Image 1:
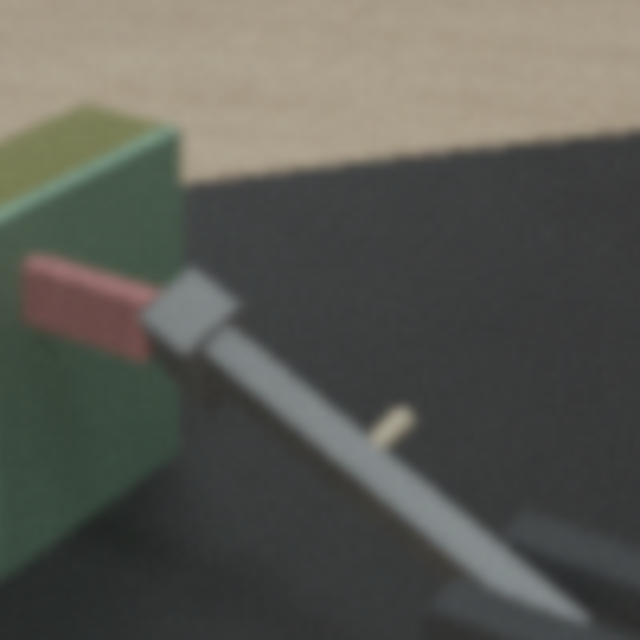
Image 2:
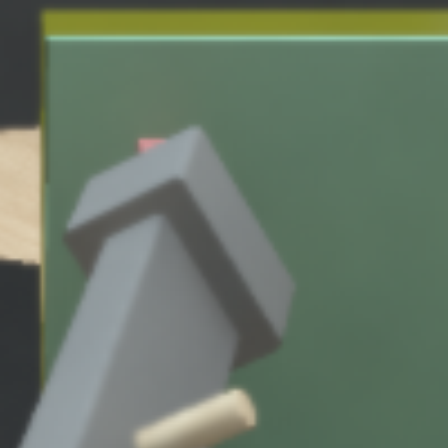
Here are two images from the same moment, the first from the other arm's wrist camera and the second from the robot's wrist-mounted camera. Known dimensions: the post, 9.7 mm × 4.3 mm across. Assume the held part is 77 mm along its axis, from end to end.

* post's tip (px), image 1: (154, 327)
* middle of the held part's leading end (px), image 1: (178, 322)
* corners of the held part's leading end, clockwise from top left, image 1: (135, 316), (192, 265), (217, 327), (164, 376)
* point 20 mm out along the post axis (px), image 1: (270, 364)
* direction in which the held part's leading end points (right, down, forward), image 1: [-0.67, -0.60, 0.44]
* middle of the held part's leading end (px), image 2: (191, 235)
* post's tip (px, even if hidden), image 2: (178, 245)
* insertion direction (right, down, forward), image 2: [0.00, -0.35, 0.94]
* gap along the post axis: 3.7 mm
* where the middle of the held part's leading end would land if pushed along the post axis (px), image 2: (187, 225)
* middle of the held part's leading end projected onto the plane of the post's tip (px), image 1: (157, 315)
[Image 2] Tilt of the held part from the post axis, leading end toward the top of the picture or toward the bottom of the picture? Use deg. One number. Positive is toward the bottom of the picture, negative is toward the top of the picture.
-13.0
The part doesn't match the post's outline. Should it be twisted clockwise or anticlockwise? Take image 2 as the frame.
clockwise
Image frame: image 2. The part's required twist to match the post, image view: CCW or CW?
CW
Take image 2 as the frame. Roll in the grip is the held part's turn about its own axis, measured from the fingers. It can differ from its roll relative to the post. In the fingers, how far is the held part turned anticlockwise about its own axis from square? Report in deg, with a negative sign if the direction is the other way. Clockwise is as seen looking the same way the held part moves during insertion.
33.1
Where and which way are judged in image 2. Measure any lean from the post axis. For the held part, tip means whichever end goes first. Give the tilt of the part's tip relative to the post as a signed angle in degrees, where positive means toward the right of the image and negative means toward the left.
+12.6°
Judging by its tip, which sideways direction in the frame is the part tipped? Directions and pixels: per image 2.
Right
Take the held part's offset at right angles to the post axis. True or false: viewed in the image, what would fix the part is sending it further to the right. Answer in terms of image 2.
False
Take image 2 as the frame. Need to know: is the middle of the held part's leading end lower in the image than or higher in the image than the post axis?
higher
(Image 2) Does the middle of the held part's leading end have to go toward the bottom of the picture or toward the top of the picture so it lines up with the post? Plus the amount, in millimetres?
down, 1.7 mm
